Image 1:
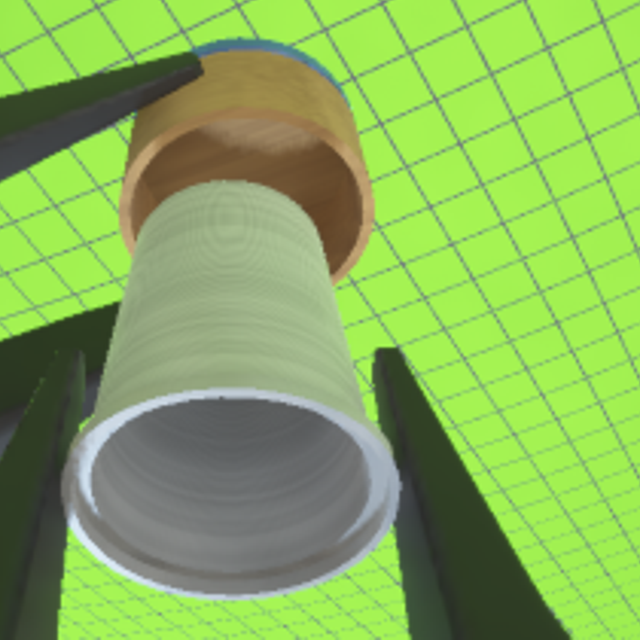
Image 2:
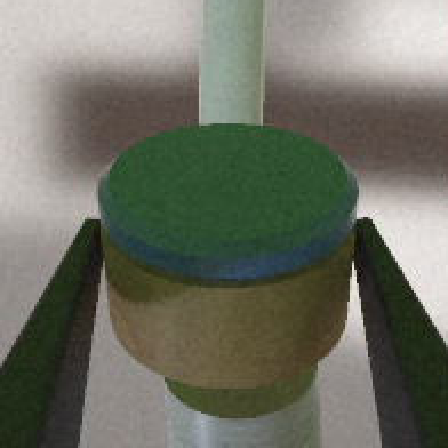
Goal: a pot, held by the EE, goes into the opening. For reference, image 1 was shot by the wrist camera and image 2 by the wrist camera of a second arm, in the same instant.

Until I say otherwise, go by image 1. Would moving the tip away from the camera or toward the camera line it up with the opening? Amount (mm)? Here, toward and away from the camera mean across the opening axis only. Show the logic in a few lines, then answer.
Image 1: tip at (228, 260), opening at (246, 219)
Image 2: tip at (240, 363), opening at (228, 306)
Let g be the gap along the axis, d the offset away from image 1's camera, and s the offset to the right in image 1
s ≈ -2.5 mm
In image 1 it looks 5.3 mm out along the axis: 0.57 g + 0.82 d + 0.01 s = 5.3
In image 2 it looks 1.6 mm across the axis (right is positive): -0.93 d - 0.37 s = 1.6
Solving: g = 10.4 mm, d = -0.7 mm
Final answer: 0.7 mm away

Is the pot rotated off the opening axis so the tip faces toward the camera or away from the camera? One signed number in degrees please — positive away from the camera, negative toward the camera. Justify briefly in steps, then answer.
Tip at (228, 260)
30 mm back along its center line: (229, 421)
If it were straight, that would be at (231, 431)
The difference has a component of 10.0 px toward the camera
At about 6.35 px/mm, that's 10.0 / 6.35 = 1.6 mm
Its tail end leans asin(1.6 / 30) = 3° that way, so its tip points away from the camera
Final answer: +3

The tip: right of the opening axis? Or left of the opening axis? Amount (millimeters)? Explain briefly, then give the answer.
Tip at (228, 260), opening at (246, 219)
Gap along the axis ≈ 10.4 mm
Pushed straight in, it lands at (228, 215)
Its miss has a component of 18.5 px left
Scale that way ≈ 7.27 px/mm
Offset = 18.5 / 7.27 = 2.5 mm
Final answer: 2.5 mm left
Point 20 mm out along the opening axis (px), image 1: (250, 312)
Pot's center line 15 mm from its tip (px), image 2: (244, 421)
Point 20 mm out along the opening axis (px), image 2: (229, 393)
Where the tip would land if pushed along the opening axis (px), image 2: (240, 315)

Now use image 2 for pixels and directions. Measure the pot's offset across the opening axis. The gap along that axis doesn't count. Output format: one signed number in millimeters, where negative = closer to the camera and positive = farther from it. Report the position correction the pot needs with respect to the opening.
2.1

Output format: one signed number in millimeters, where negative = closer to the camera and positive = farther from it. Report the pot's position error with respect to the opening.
-2.1

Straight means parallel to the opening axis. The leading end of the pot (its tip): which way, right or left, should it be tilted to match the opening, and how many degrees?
Right, 3°

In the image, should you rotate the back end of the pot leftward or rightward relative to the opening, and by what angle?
Leftward, 3°
